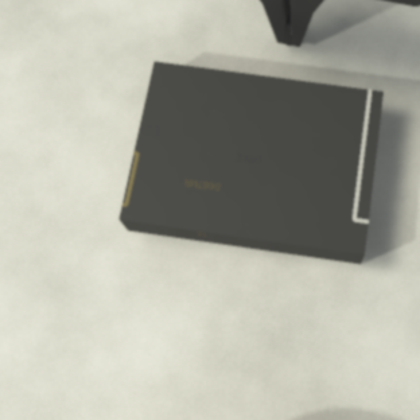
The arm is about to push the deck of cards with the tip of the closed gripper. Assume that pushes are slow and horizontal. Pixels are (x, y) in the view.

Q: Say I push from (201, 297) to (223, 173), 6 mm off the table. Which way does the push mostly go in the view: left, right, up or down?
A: up

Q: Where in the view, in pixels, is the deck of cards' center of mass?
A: (255, 161)

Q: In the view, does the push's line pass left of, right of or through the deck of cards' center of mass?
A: Left of it

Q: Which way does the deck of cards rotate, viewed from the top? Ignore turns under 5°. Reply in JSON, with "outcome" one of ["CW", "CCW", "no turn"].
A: {"outcome": "CW"}
